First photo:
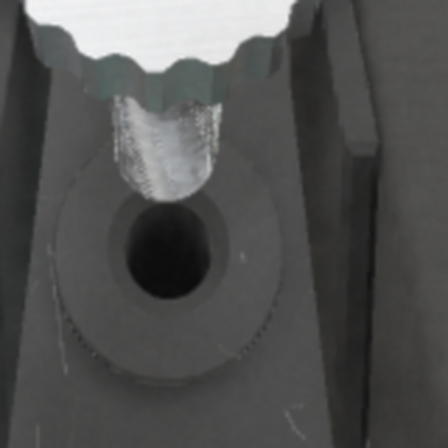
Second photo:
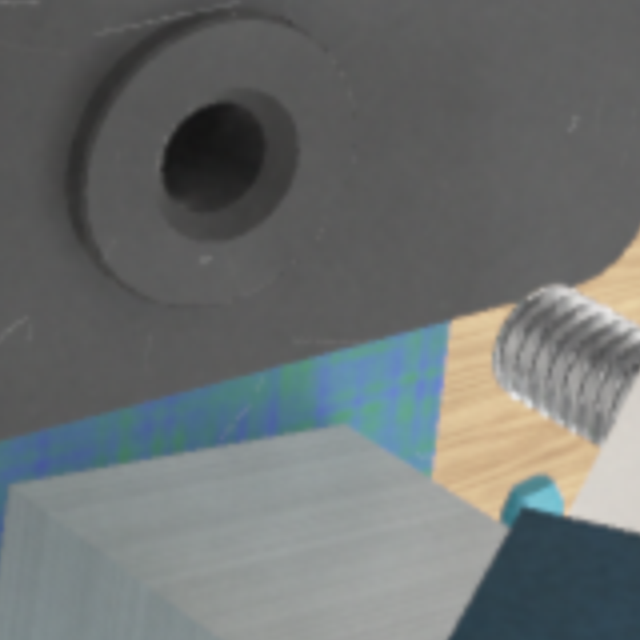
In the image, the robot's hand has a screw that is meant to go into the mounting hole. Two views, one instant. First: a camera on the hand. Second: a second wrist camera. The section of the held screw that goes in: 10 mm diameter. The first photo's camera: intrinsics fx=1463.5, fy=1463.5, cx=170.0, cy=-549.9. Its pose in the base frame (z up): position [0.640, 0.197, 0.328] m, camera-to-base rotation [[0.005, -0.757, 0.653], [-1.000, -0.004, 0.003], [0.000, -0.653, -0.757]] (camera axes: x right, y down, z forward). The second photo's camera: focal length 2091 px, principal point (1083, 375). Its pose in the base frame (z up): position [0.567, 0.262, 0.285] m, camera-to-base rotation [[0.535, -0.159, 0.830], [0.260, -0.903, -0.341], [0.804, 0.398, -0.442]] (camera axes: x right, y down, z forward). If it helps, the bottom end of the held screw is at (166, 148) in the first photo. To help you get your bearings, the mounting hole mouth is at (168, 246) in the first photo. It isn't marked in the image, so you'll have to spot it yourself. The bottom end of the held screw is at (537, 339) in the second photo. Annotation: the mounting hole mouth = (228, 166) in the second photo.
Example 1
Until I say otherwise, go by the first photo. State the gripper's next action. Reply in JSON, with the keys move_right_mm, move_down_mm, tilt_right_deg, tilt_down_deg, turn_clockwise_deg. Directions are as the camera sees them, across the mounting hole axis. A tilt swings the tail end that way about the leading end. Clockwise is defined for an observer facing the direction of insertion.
{"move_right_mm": 0.2, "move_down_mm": 0.0, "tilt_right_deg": 0, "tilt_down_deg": 0, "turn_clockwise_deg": 0}
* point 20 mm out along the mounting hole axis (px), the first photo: (168, 200)
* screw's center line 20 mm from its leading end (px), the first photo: (165, 79)
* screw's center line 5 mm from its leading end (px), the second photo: (581, 364)
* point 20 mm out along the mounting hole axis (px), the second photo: (378, 251)
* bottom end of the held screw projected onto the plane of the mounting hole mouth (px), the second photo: (228, 164)
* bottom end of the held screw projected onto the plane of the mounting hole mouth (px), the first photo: (167, 245)
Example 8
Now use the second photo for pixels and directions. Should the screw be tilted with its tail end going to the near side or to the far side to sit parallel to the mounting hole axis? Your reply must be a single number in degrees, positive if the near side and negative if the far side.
0
